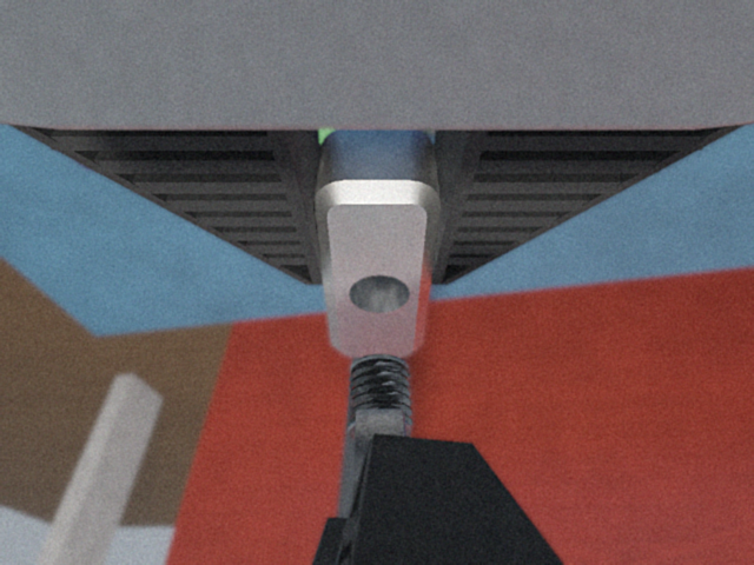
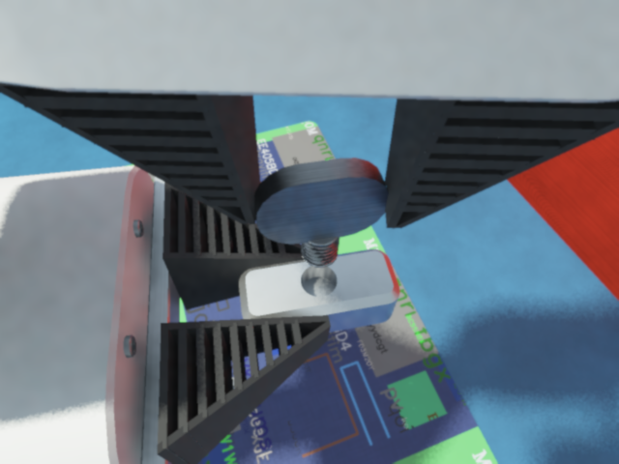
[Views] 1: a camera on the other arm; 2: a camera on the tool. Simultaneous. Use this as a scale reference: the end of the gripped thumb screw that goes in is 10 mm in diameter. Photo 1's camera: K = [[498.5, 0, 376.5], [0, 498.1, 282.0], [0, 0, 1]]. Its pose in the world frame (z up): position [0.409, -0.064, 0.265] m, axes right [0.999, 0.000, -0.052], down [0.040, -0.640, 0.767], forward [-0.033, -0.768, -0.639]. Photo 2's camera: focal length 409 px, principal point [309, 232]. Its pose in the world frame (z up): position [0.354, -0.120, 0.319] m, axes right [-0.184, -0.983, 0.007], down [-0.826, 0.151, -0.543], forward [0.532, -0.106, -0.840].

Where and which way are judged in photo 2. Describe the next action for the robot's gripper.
It's lined up and straight, so slide it straight in.
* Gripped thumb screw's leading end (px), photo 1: [379, 368]
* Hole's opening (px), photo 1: [379, 294]
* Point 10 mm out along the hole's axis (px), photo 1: [379, 342]
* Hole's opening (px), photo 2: [318, 280]
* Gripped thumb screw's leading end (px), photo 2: [319, 252]
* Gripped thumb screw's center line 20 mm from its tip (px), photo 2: [321, 205]
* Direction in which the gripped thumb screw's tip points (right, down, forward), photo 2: [0.00, 0.58, 0.81]
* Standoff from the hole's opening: 15 mm
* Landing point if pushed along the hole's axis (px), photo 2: [318, 280]
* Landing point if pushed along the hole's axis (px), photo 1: [379, 294]
